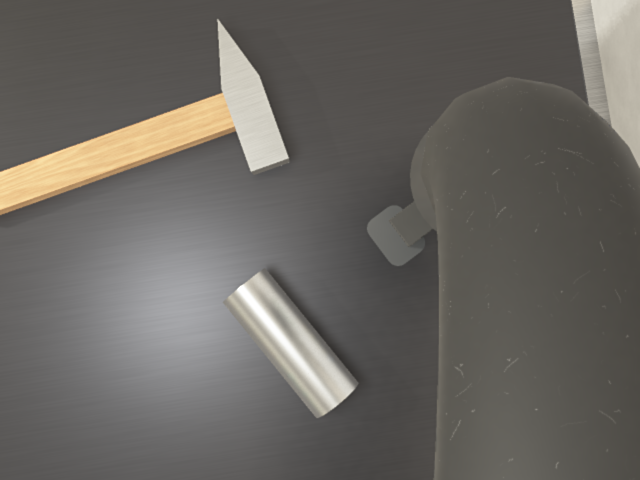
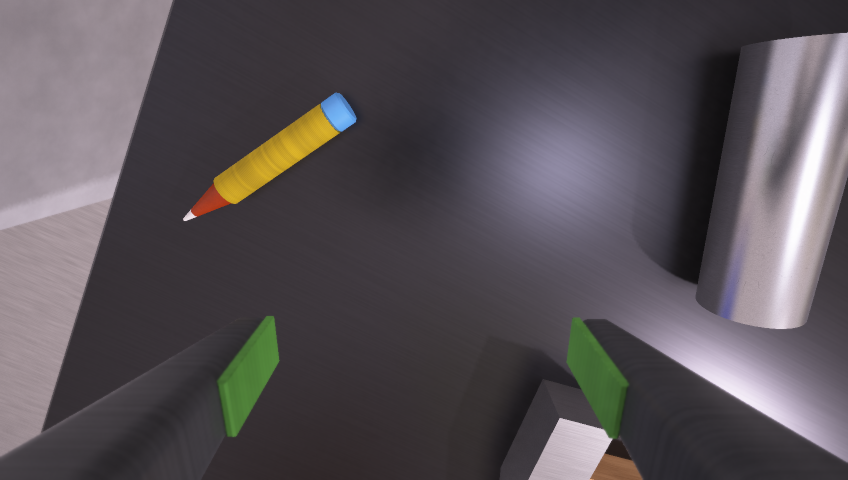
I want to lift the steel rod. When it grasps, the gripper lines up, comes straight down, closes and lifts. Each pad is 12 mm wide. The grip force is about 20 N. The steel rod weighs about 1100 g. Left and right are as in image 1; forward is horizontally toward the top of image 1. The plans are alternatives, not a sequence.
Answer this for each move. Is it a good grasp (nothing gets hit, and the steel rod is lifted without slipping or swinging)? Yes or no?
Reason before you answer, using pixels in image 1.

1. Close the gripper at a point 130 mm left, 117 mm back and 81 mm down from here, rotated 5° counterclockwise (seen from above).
Open fingertips: (222, 388) and (292, 326)
Their height above the table: 25 mm
Way in: a finger hits the steel rod at (287, 321).
Answer: No

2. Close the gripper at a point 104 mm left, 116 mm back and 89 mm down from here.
Open fingertips: (255, 381) and (329, 326)
Their height above the table: 16 mm
Way in: clear.
The fingers overlap it by 25 mm from their tips.
Width at the pads: 41 mm
Once gripped, the pads press on it head-on.
Weight: about 1100 g
Center of mass: (290, 342), 8 mm horizontally from the middle of where it's gripped
The pads can hold that.
Answer: Yes
